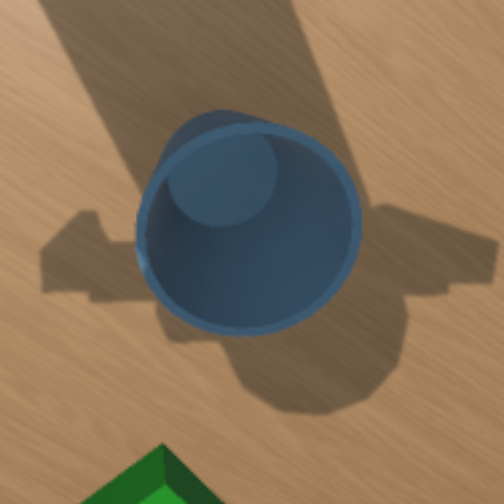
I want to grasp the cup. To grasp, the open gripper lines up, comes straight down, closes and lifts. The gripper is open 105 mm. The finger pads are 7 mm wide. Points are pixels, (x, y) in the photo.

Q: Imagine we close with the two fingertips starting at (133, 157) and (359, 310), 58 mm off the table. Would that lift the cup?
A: Yes
